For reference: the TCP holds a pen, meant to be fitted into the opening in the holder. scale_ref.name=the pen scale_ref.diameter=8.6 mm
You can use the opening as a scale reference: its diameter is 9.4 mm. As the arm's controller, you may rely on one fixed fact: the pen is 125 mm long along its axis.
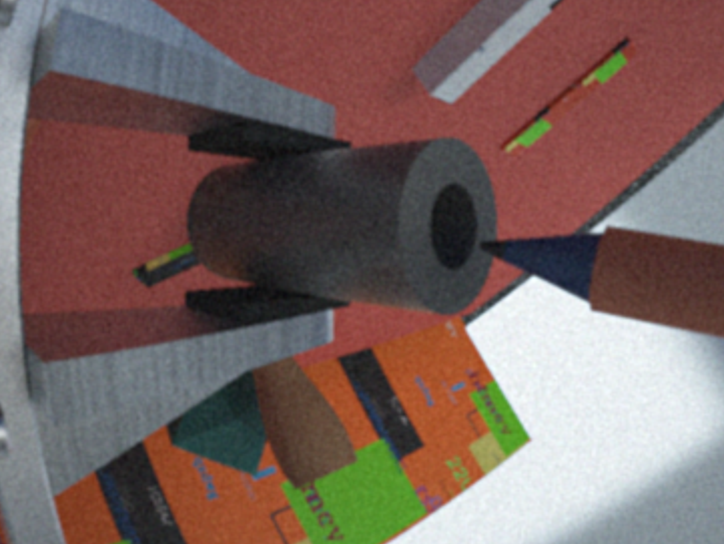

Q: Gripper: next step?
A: Tilt the pen's back end 9° toward the top of the picture and 8° to the near side, pivoting on its leading end. Shift the pen 2.0 mm toward the top of the picture. Then guide it straight in.
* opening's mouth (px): [455, 226]
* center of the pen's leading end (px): [480, 245]
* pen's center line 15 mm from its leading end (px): [622, 273]
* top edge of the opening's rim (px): [456, 183]
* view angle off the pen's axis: 68°
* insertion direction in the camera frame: [-0.81, 0.02, 0.58]
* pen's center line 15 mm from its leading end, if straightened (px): [621, 249]
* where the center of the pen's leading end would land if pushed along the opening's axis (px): [455, 244]
